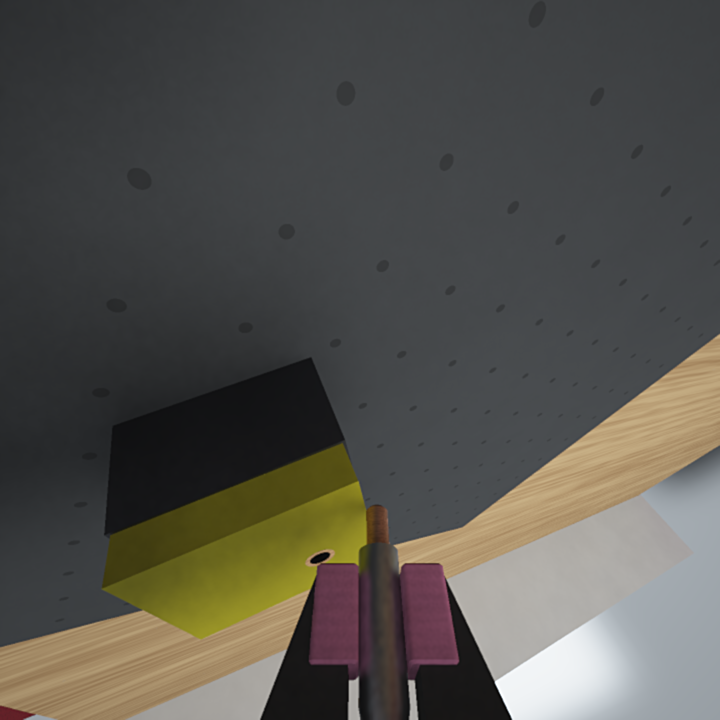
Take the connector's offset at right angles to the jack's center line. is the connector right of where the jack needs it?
yes
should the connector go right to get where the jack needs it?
no
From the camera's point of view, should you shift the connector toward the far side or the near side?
The far side
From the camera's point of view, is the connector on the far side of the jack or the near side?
The near side
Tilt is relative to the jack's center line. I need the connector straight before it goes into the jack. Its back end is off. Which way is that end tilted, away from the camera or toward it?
Toward the camera.
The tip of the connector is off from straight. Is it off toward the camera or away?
away
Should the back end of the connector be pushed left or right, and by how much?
Right, 20°
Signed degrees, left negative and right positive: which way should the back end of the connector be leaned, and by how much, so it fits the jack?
+20°
